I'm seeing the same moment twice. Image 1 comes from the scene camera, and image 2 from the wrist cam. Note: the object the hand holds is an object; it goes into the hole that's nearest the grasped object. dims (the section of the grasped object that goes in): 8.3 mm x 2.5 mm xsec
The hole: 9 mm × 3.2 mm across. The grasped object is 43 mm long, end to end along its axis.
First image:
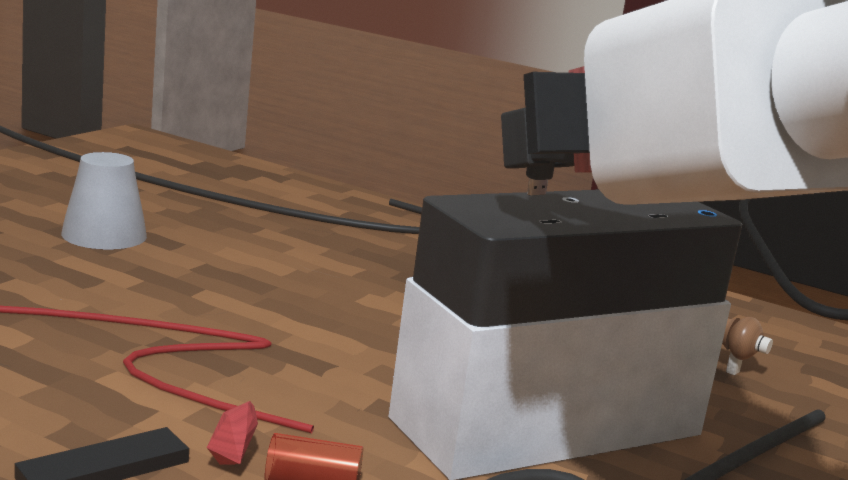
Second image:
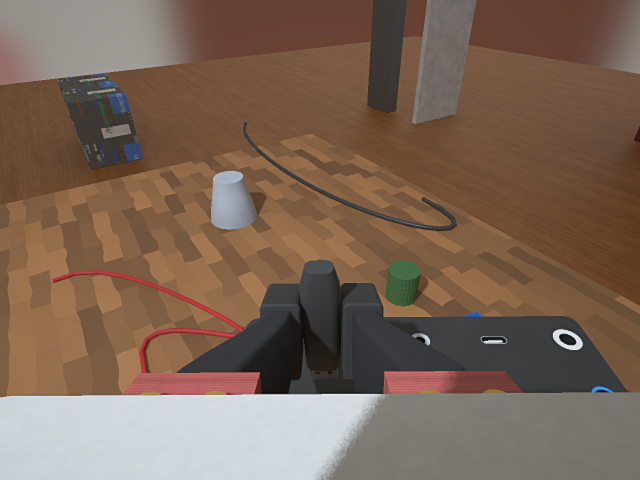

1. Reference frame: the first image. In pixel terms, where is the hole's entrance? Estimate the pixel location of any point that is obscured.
(550,221)
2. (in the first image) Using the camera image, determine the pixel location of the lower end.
(536,194)
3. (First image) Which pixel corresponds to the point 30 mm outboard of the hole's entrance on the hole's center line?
(563,146)
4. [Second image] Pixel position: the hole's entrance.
(350,399)
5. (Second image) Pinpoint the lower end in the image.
(324,376)
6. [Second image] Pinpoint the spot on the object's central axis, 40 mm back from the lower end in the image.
(319,277)
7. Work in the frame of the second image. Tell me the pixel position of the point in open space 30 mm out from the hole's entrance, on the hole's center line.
(354,334)
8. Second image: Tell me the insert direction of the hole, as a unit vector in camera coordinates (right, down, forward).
[0.01, 0.83, 0.56]
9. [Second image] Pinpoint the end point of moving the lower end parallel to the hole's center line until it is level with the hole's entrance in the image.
(324,398)
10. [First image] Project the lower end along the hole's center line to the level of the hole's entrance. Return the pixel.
(531,222)
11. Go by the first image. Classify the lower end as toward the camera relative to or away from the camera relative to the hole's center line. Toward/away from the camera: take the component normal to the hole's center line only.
toward
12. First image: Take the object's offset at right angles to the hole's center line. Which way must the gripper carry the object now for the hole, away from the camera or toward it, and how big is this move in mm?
Away from the camera, 5 mm.
